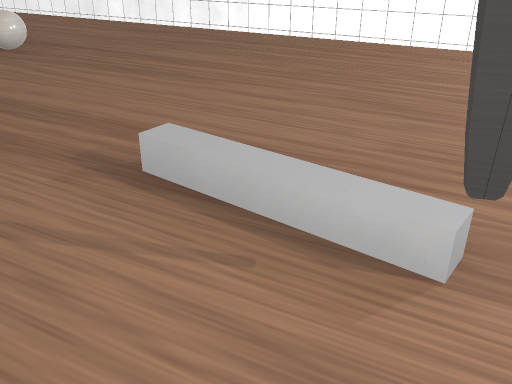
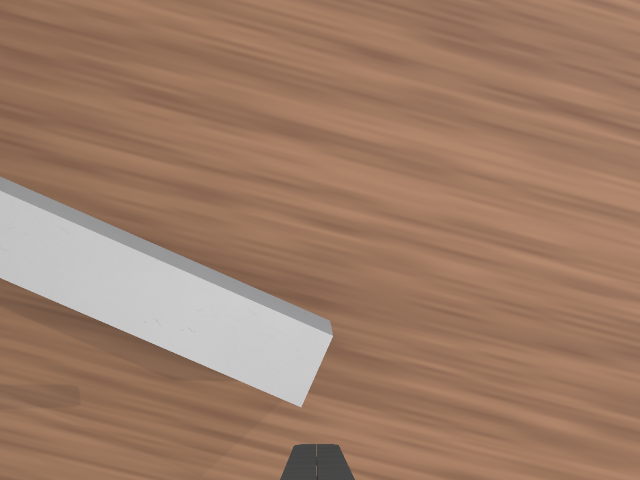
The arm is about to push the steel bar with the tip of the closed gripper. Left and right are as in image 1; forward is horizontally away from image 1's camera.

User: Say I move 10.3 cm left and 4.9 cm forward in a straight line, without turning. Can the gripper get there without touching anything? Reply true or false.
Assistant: true
